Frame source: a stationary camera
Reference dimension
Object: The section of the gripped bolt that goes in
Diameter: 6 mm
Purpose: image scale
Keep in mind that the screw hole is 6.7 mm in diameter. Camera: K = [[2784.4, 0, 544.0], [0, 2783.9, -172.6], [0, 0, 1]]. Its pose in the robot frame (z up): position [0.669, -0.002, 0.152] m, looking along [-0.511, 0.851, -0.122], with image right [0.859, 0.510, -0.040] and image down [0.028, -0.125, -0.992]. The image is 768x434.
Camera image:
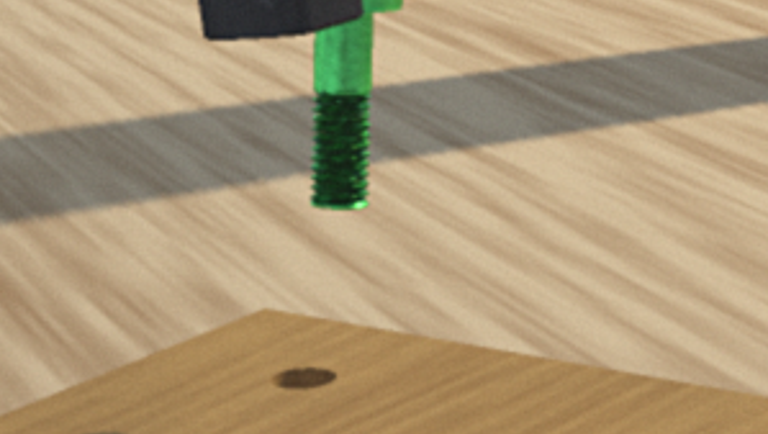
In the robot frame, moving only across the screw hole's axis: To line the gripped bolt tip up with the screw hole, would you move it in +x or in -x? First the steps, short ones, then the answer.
Move right ≈ -4.4 mm, along [0.81, 0.59, 0.00]
Move away from the camera ≈ 2.6 mm, along [-0.59, 0.81, 0.00]
x: -4.4 × 0.81 + 2.6 × -0.59 = -5.1 mm
So: -x

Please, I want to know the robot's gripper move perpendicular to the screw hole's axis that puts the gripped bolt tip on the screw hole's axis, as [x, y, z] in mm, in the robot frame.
[-5.1, -0.5, 0.0]

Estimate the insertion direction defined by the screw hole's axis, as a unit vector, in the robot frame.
[0.00, 0.00, -1.00]

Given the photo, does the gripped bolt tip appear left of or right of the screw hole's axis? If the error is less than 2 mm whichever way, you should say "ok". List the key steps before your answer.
Leading end at (339, 205), screw hole at (303, 378)
Gap along the axis ≈ 18.1 mm
Pushed straight in, it lands at (348, 383)
Its miss has a component of 44.7 px right
Scale that way ≈ 10.08 px/mm
Offset = 44.7 / 10.08 = 4.4 mm
So: Right

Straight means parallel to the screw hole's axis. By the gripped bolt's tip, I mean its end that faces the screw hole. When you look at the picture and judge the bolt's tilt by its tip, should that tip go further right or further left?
The tip should go further right.

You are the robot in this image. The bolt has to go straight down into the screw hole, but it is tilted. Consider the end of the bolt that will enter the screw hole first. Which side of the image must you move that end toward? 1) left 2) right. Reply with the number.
2

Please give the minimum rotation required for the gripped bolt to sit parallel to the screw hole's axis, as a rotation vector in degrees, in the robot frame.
[7, 0, 0]

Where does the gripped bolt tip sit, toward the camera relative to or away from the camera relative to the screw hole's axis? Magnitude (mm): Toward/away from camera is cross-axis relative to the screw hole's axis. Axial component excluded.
Toward, 2.6 mm

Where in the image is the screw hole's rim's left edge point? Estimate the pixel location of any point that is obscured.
(269, 380)

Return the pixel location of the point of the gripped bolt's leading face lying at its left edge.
(309, 205)

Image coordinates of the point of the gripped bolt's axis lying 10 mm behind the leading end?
(341, 104)

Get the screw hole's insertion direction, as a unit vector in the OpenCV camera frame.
[0.04, 0.99, 0.12]

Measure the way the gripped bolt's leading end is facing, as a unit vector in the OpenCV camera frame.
[-0.03, 1.00, 0.02]

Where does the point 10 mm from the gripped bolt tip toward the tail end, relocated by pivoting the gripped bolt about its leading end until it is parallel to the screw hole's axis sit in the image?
(334, 106)
